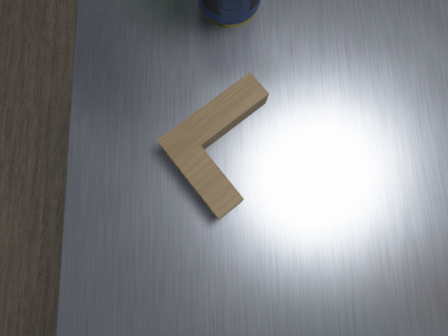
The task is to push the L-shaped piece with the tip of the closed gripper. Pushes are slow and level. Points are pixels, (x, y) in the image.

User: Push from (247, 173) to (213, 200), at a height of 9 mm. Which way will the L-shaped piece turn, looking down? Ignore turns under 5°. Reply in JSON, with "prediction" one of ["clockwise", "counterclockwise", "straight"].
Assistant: {"prediction": "clockwise"}

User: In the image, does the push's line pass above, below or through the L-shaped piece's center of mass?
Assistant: Below it

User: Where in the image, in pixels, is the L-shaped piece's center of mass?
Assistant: (212, 143)

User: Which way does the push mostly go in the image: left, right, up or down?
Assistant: left
